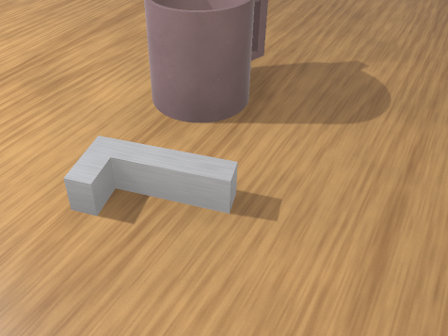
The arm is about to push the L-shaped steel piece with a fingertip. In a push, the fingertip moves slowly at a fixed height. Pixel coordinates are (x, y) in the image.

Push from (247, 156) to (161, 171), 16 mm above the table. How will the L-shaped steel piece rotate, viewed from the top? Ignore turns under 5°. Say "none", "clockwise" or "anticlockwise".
clockwise
